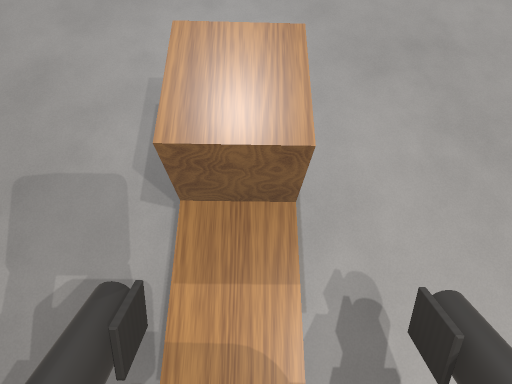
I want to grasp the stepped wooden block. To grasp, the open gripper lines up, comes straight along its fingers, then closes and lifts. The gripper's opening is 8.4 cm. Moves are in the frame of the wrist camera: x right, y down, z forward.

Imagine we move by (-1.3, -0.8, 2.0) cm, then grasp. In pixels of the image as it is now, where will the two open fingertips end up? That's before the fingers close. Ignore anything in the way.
(129, 262) and (351, 268)

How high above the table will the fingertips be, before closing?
1.8 cm

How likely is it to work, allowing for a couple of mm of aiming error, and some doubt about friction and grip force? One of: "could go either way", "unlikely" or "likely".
unlikely
